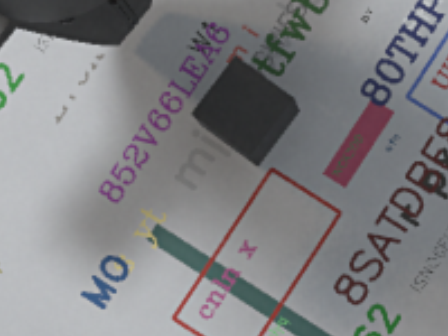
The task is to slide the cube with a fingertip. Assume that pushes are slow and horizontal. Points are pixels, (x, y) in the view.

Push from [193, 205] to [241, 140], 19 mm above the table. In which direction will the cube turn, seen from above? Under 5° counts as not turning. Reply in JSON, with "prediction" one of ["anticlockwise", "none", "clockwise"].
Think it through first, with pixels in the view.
In the view, it goes mostly up.
The center of mass is at [246, 112]. Projected to the push's height, it's at [244, 108].
The push's line passes right of the center of mass.
Pushing up, right of the center of mass, turns it counterclockwise.
Answer: {"prediction": "anticlockwise"}
